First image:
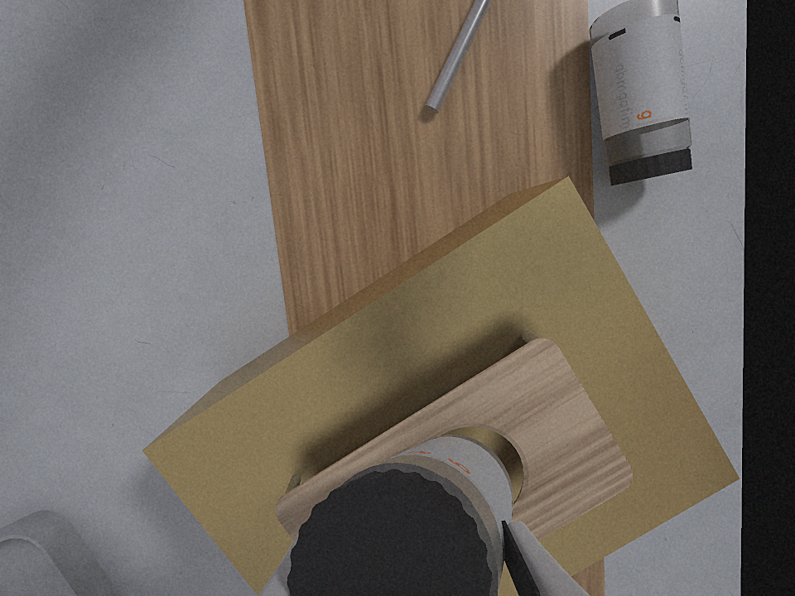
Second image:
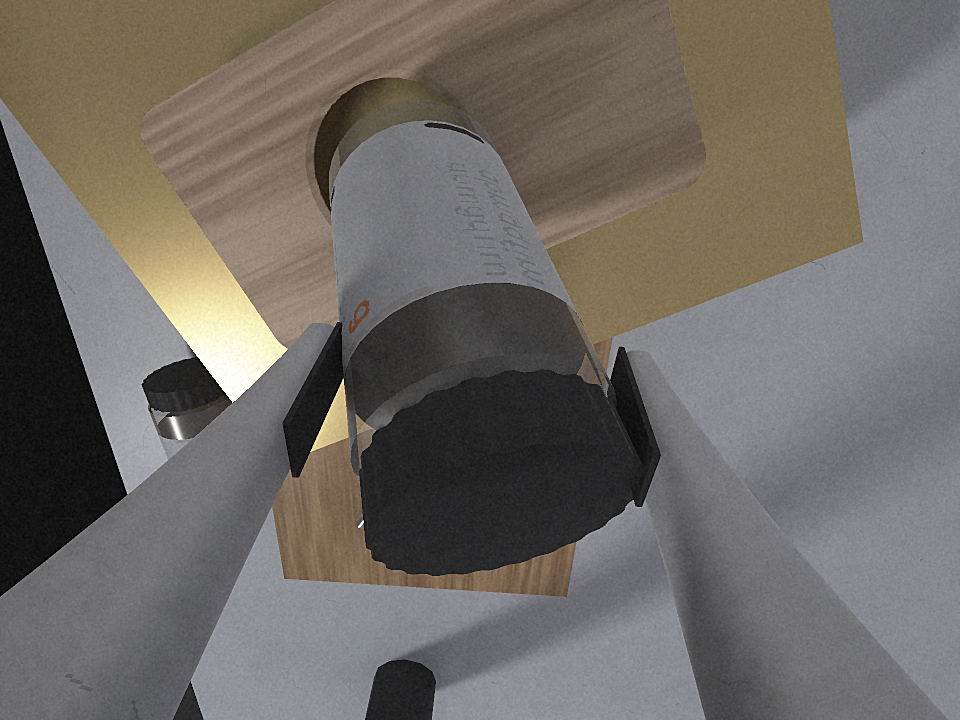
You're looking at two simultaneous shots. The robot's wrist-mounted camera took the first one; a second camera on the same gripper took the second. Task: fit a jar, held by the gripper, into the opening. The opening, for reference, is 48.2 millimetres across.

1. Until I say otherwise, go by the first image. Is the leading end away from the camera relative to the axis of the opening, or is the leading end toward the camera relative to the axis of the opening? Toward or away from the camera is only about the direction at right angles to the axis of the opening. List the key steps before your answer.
The first image: leading end at [456, 491], opening at [470, 479]
The second image: leading end at [416, 183], opening at [396, 172]
Let g be the gap along the axis, d the offset away from the first image's camera, and s the offset to the right in the first image
s ≈ -7.0 mm
In the first image it looks 3.0 mm out along the axis: 0.54 g + 0.84 d + 0.03 s = 3.0
In the second image it looks 5.4 mm across the axis (down is positive): -0.91 d - 0.42 s = 5.4
Solving: g = 10.1 mm, d = -2.7 mm
Answer: Toward

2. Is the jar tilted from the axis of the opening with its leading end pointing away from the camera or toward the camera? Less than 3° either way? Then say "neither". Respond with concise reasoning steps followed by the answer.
Leading end at [456, 491]
50 mm back along its center line: [430, 526]
If it were straight, that would be at [482, 590]
The difference has a component of 61.9 px toward the camera
At about 2.94 px/mm, that's 61.9 / 2.94 = 21.1 mm
Its back end leans asin(21.1 / 50) = 25° that way, so its leading end points away from the camera
Answer: Away

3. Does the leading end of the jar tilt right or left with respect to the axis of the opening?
Right

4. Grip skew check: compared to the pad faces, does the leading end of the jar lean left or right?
Right
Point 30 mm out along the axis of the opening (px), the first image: [485, 525]
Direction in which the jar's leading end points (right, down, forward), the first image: [0.29, 0.21, 0.93]
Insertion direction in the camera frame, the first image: [-0.02, -0.15, 0.99]
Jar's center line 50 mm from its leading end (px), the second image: [452, 311]
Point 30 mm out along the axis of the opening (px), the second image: [373, 188]
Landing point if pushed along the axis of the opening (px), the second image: [421, 178]
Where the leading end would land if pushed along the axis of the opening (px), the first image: [453, 478]
